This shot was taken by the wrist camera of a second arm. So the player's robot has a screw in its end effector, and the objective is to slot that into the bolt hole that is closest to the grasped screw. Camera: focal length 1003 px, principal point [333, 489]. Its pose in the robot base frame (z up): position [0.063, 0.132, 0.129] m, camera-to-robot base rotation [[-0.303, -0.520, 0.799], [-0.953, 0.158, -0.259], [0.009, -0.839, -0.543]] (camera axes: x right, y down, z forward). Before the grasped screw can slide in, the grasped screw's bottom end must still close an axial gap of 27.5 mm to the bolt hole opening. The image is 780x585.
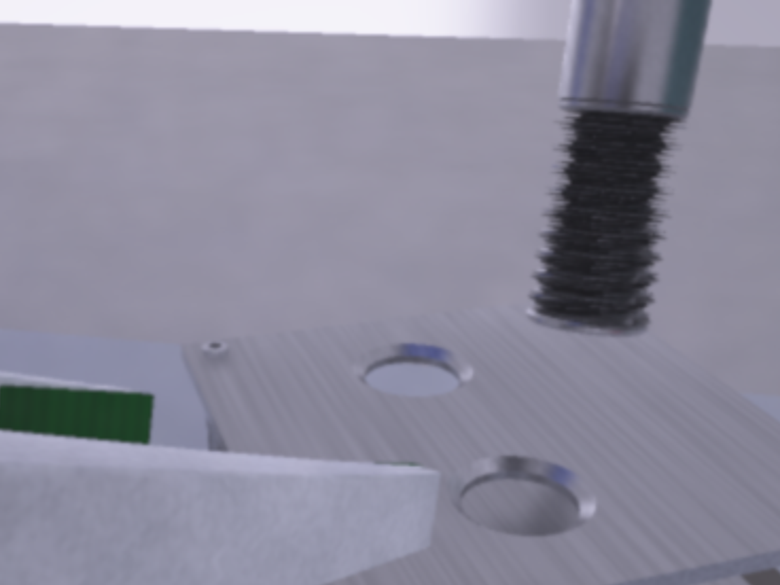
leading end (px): [586, 324]
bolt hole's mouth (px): [520, 493]
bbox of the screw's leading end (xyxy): [529, 313, 644, 336]
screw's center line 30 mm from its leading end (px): [629, 71]
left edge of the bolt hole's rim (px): [461, 485]
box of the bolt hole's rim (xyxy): [461, 462, 581, 527]
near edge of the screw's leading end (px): [586, 334]
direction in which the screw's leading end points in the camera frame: [-0.08, 0.94, 0.34]
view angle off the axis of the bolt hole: 58°
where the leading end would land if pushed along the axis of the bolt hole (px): [558, 504]
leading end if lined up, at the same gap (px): [544, 316]

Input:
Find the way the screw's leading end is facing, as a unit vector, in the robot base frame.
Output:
[-0.19, 0.14, -0.97]

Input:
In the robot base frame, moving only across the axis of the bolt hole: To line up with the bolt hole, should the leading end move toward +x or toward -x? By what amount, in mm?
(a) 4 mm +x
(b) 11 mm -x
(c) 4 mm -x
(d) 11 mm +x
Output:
a

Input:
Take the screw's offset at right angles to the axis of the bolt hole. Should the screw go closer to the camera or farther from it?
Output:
Farther

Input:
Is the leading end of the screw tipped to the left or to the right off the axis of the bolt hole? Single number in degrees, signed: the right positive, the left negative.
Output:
-1

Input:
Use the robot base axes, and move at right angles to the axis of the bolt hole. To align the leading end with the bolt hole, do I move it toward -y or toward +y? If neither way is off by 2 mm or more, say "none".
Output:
+y

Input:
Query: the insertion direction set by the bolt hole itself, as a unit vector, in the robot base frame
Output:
[0.00, 0.00, -1.00]

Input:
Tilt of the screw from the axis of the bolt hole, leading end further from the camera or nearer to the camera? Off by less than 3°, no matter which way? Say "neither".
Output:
nearer

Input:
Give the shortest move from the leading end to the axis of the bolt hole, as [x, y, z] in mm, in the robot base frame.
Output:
[4.0, 3.8, 0.0]
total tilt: 14°
